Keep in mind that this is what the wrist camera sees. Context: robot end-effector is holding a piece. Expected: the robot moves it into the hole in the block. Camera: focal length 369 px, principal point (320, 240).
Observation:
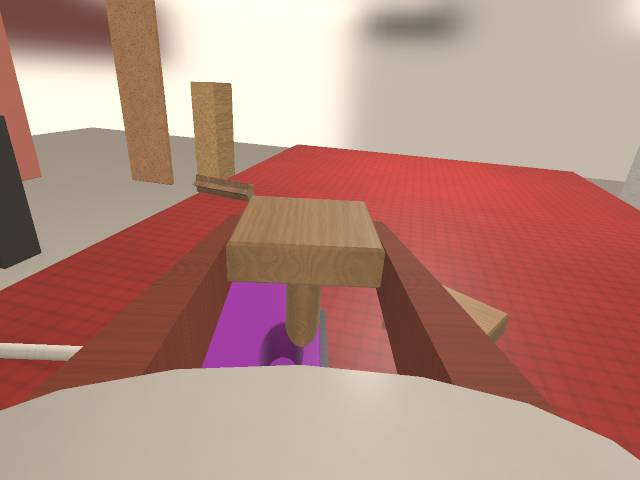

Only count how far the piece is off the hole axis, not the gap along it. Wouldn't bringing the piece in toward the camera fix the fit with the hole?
Yes

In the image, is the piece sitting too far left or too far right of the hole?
Right
